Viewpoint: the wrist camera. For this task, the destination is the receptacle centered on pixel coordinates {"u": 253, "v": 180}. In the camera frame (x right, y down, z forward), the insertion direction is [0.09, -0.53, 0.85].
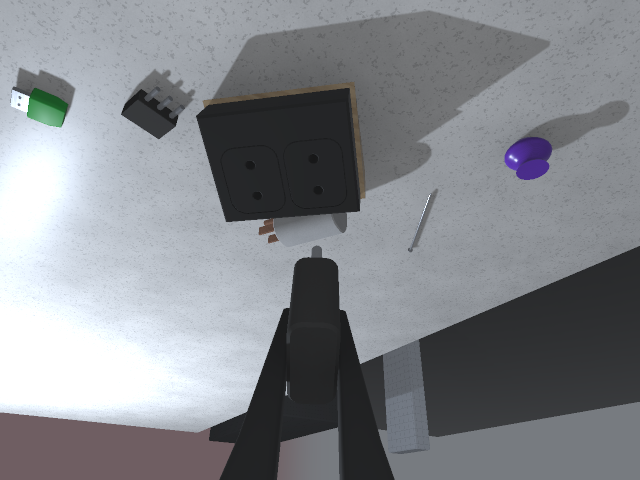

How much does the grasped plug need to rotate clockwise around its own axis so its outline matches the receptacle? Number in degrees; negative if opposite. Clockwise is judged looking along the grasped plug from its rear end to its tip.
-10

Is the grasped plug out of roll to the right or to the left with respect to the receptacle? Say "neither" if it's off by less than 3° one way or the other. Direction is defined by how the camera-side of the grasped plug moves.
Right

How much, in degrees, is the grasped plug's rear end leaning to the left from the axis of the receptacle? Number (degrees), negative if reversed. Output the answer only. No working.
-4

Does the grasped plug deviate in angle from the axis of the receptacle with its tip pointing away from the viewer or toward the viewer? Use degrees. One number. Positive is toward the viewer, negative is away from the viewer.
-2

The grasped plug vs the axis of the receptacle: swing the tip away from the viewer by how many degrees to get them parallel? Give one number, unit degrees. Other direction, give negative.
-2

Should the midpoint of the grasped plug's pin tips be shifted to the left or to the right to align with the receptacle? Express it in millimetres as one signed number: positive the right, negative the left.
-42.2
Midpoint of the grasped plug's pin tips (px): (316, 268)
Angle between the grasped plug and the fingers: 0°
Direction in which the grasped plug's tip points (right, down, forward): [0.01, -0.52, 0.86]
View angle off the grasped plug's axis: 35°
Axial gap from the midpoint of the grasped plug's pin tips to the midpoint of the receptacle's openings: 75.5 mm
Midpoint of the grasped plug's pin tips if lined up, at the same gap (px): (215, 254)
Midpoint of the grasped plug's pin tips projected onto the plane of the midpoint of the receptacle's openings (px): (329, 191)
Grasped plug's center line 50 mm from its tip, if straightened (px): (301, 356)
